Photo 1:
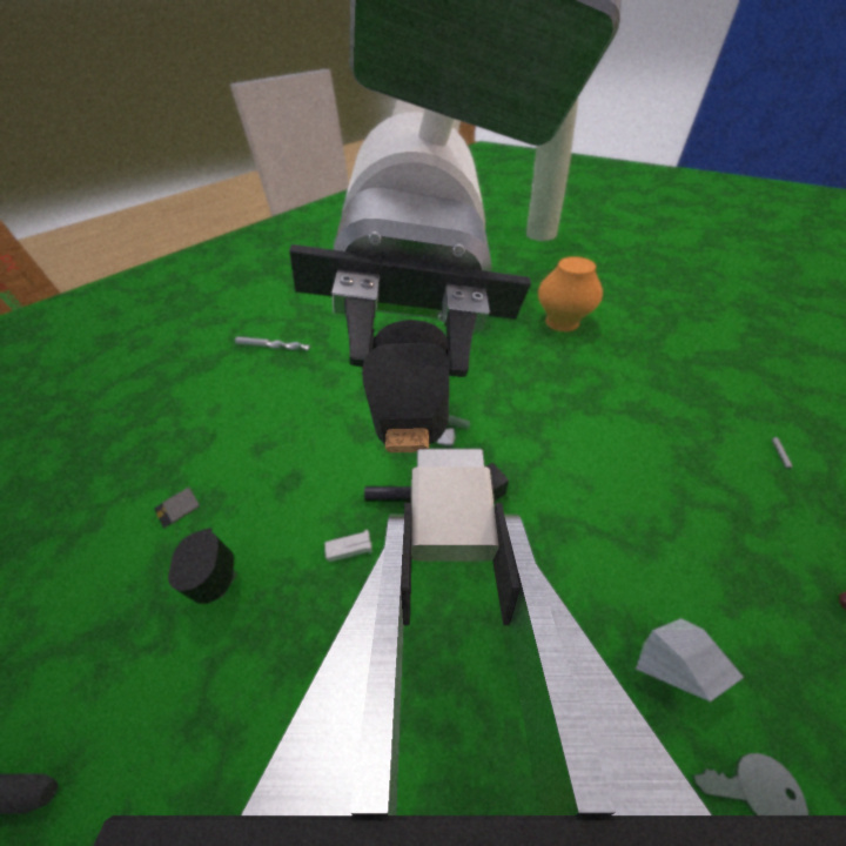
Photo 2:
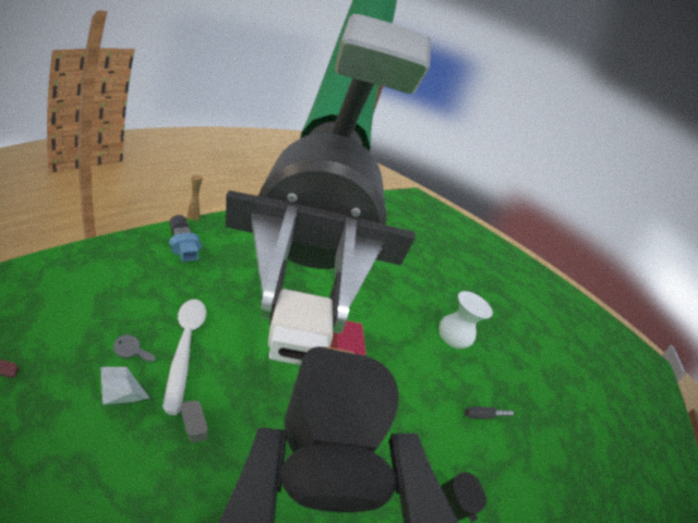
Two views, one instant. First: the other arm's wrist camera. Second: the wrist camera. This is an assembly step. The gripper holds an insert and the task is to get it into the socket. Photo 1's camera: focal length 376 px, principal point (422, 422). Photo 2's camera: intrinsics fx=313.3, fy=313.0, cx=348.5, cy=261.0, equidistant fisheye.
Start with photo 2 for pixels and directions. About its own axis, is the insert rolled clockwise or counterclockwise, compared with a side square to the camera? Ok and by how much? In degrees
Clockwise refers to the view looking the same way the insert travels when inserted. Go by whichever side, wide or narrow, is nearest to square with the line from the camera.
17° clockwise
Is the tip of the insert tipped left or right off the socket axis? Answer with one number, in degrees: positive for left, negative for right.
0
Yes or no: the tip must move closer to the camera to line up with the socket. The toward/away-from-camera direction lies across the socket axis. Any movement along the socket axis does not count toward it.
No
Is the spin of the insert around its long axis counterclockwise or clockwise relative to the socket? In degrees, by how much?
3° clockwise
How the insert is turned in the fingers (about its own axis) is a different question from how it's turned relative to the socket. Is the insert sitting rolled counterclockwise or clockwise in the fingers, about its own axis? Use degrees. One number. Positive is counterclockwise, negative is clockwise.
-11
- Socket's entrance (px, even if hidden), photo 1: (449, 457)
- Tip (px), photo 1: (406, 449)
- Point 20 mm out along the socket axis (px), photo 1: (446, 407)
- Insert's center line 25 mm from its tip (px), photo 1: (408, 387)
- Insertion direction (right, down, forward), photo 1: [0.00, 0.80, -0.60]
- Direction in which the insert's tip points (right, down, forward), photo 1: [0.00, 0.80, -0.60]
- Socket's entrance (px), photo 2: (297, 354)
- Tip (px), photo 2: (337, 352)
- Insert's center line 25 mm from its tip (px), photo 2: (338, 412)
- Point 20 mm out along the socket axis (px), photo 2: (292, 400)
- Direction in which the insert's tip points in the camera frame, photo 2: [-0.04, -0.45, 0.89]
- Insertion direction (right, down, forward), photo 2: [-0.04, -0.45, 0.89]
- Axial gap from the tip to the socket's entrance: 0.2 mm
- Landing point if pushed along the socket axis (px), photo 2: (337, 352)
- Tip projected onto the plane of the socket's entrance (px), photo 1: (406, 449)
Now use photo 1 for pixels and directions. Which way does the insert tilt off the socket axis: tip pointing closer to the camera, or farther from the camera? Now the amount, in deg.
0°
